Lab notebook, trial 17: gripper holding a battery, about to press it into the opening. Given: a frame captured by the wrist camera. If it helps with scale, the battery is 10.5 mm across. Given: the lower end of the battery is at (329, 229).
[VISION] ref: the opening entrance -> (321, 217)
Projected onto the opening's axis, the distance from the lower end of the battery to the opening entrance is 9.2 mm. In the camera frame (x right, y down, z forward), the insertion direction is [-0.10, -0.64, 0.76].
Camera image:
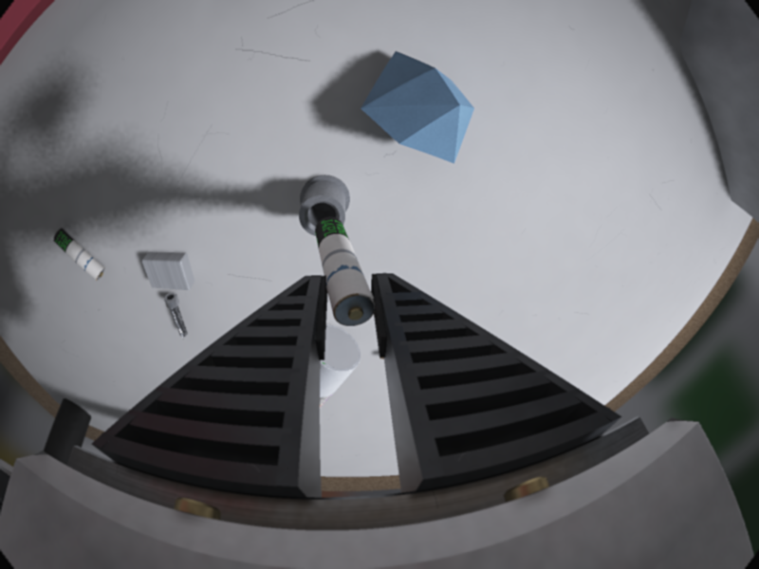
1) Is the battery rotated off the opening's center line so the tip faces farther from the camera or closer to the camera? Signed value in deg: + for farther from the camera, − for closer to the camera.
4
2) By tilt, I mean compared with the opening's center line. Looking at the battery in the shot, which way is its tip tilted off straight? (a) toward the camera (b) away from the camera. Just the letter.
b
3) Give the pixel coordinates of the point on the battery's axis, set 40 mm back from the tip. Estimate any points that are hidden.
(351, 300)
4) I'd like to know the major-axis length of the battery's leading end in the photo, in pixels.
28 px
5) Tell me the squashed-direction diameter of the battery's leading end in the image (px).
25 px
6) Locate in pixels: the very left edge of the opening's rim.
(307, 215)
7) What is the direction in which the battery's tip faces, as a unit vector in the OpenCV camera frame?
[-0.28, -0.59, 0.76]
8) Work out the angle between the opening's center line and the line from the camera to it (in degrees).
27 degrees
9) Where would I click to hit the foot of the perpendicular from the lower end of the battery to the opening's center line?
(320, 228)
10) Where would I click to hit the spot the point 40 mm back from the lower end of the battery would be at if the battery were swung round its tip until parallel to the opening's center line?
(323, 308)
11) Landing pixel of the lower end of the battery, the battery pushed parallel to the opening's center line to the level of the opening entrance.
(330, 218)
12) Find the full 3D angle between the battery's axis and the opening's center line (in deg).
11 degrees
